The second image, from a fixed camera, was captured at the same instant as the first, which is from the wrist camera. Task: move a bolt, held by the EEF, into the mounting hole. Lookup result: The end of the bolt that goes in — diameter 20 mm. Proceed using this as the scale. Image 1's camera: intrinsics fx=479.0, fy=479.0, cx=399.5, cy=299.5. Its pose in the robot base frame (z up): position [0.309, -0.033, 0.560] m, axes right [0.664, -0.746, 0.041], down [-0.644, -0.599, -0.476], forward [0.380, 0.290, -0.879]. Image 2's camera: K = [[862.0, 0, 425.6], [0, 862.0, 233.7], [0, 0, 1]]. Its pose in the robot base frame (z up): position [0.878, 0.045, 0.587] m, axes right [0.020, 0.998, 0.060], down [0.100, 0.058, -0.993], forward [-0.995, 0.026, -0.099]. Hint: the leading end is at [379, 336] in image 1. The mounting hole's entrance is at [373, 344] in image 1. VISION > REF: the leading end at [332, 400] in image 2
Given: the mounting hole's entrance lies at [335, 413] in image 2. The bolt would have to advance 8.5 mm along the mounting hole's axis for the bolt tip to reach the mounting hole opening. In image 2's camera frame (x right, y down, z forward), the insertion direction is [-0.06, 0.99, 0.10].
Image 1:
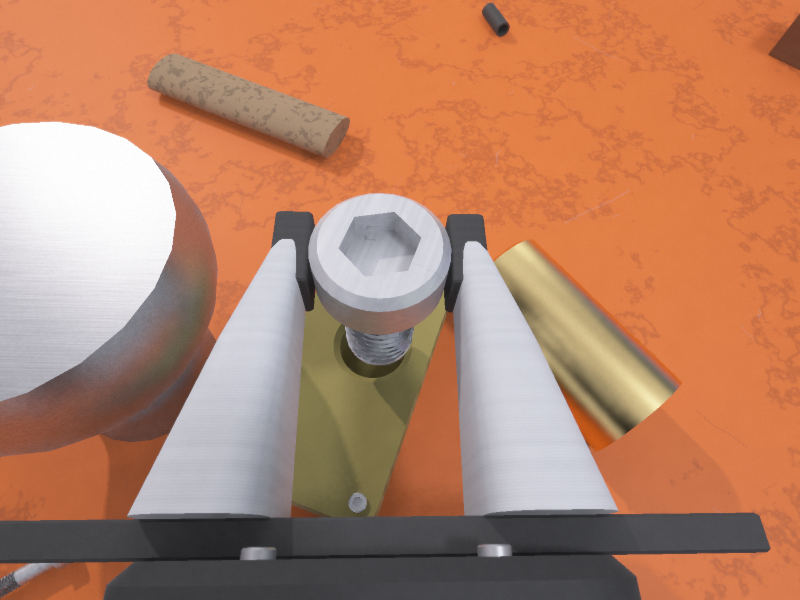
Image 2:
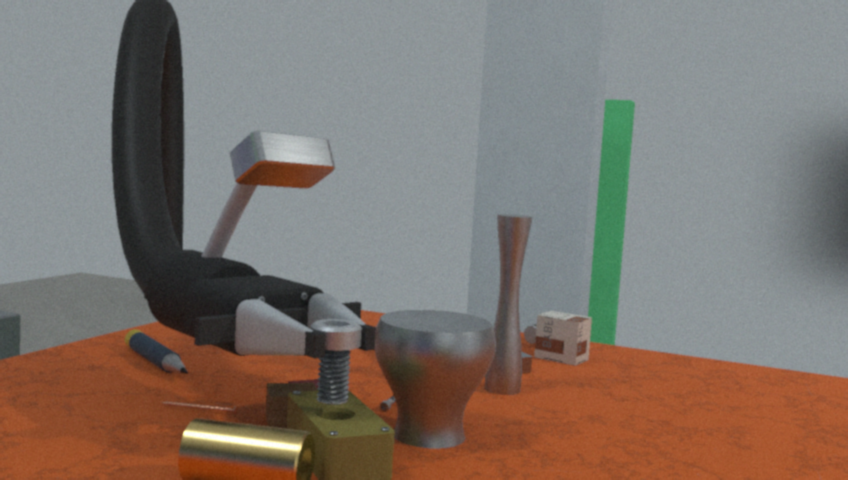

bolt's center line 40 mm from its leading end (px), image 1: [380, 265]
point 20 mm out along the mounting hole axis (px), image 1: [372, 316]
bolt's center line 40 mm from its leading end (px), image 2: [335, 337]
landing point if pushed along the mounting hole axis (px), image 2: [331, 413]
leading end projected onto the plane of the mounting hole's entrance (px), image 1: [379, 347]
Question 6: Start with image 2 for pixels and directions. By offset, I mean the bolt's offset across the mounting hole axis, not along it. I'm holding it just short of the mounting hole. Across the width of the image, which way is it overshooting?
To the left.
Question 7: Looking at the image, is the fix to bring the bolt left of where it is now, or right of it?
The fix is to bring it right.
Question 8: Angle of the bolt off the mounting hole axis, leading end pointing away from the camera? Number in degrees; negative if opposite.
0
